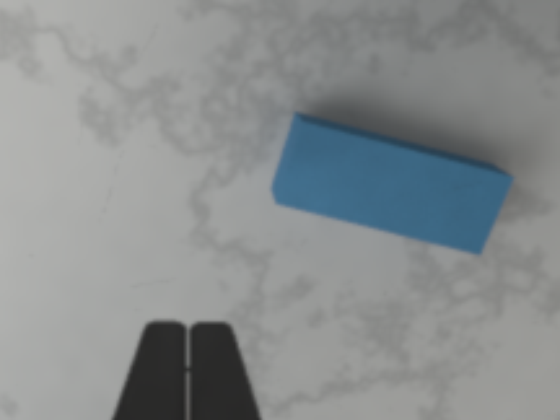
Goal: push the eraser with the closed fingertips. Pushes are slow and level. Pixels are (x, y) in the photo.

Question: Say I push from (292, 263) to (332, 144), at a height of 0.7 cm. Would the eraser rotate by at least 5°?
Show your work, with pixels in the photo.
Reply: In the photo, it goes mostly up.
The center of mass is at (387, 183).
The push's line passes left of the center of mass.
Pushing up, left of the center of mass, turns it clockwise.
Answer: Yes
